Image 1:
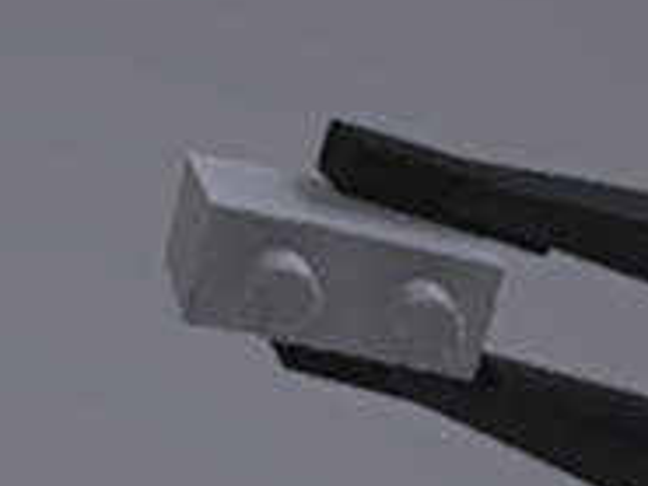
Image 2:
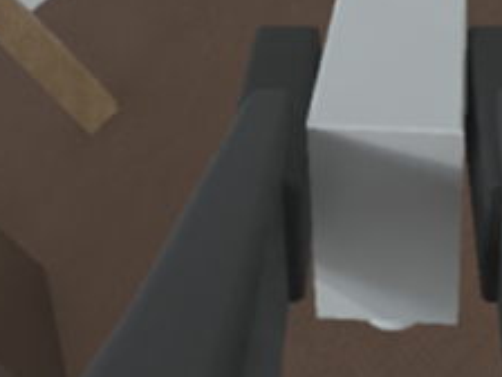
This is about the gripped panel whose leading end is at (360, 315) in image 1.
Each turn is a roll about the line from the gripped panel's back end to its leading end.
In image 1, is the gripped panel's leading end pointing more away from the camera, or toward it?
toward
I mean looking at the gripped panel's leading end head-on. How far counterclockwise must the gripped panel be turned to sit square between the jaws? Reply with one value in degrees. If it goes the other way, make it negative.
-4
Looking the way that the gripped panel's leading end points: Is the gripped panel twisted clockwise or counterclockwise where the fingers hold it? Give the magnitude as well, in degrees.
clockwise, 4°
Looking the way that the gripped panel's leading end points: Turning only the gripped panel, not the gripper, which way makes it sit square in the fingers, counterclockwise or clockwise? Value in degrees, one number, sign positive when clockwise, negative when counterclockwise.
-4
